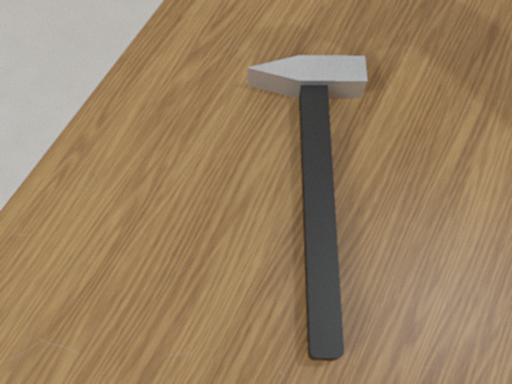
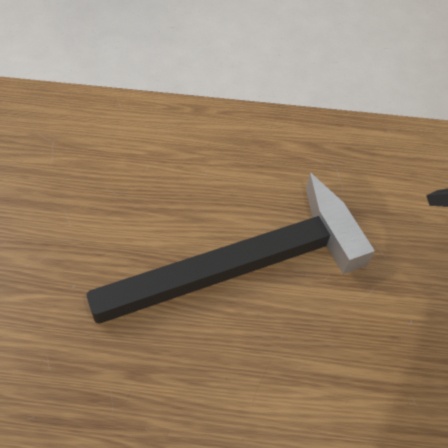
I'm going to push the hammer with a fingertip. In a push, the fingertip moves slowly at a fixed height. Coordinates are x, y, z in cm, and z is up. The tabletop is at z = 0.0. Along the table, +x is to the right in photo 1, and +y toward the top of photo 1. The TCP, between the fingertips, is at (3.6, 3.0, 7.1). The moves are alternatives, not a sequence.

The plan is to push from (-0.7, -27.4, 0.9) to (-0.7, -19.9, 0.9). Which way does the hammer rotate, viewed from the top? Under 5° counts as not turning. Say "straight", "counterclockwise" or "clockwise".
straight

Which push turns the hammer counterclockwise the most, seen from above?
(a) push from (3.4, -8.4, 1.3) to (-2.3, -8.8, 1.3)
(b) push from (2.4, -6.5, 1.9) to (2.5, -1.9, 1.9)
(b)

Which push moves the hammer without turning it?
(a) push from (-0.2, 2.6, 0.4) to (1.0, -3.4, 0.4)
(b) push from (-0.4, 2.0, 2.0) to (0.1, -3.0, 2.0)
(b)
